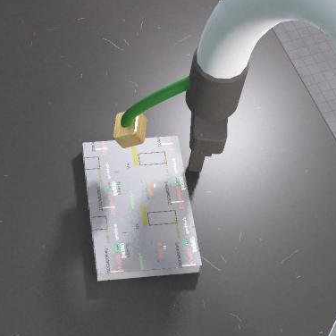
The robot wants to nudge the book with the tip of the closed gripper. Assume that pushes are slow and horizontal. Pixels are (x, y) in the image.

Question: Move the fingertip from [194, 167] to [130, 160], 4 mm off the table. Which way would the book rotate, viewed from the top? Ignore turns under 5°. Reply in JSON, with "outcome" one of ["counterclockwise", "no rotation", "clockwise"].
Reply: {"outcome": "counterclockwise"}
